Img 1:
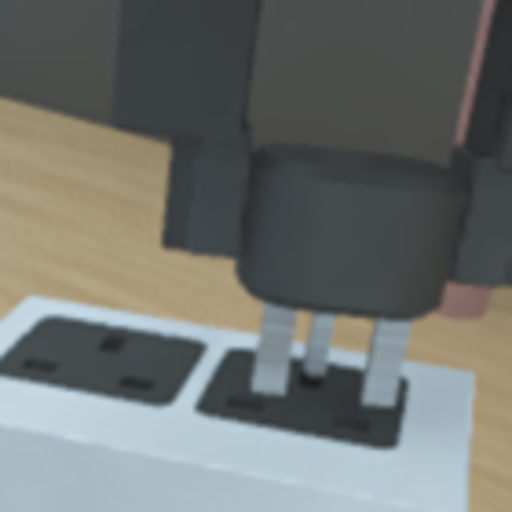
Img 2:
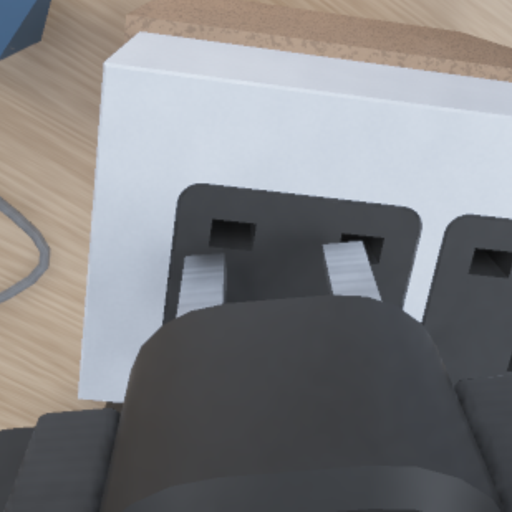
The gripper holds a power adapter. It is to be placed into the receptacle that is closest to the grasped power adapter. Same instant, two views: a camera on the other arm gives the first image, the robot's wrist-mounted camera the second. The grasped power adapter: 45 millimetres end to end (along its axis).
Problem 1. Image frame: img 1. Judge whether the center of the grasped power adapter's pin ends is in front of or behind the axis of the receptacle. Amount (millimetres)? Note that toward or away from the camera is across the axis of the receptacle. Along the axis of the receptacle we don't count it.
Behind, 0.5 mm

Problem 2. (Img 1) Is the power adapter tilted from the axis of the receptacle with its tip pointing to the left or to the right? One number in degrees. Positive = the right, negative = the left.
-1.0

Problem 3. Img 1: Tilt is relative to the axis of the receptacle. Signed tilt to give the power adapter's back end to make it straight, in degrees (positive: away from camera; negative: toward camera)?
-7.6°

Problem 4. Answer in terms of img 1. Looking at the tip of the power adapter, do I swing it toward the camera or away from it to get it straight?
Away

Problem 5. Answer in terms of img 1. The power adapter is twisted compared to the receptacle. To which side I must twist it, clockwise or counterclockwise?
Clockwise

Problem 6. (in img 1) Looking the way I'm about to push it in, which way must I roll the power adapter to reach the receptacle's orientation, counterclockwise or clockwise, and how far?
Clockwise, 13.3°.
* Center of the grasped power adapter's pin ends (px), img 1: (316, 382)
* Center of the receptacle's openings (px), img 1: (305, 394)
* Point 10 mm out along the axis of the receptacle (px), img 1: (312, 350)
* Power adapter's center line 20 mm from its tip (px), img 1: (333, 289)
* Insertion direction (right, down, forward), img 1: [-0.06, 0.85, 0.53]
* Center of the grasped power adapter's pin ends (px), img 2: (278, 303)
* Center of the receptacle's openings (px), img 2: (288, 291)
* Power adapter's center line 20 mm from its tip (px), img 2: (286, 404)
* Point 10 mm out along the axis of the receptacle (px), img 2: (294, 327)
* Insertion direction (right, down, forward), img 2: [-0.05, -0.27, 0.96]
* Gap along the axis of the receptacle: 2.9 mm
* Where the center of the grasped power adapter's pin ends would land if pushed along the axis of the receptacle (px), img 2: (276, 293)
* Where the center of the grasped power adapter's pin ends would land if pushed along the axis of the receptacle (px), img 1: (314, 394)
